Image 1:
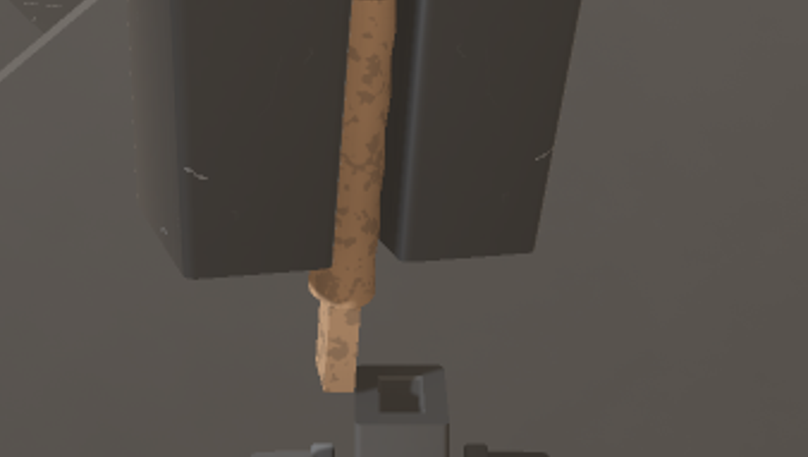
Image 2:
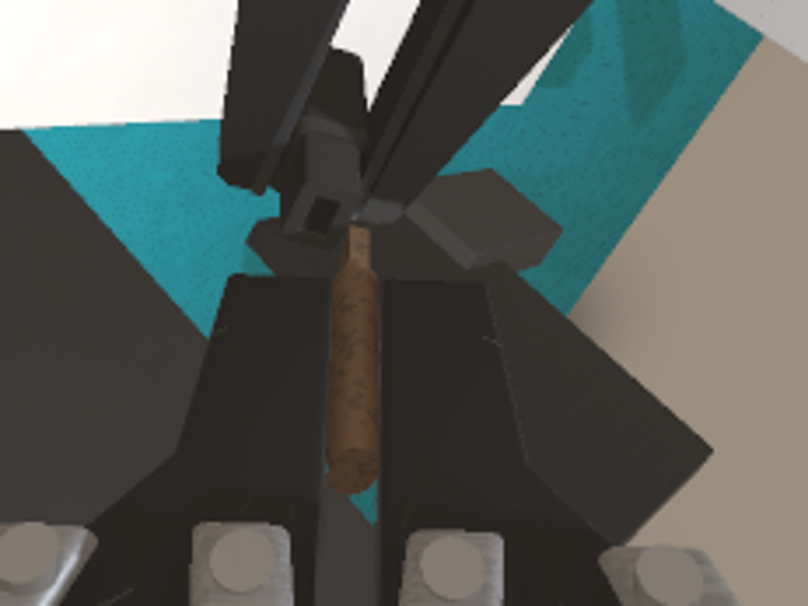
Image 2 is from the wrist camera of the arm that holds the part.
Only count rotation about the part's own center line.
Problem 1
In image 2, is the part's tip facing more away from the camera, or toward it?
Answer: away
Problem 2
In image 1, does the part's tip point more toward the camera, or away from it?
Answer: away
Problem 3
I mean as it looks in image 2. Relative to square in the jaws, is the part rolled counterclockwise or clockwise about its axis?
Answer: clockwise
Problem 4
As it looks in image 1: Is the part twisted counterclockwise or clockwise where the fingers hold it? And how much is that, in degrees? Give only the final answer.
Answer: clockwise, 12 degrees
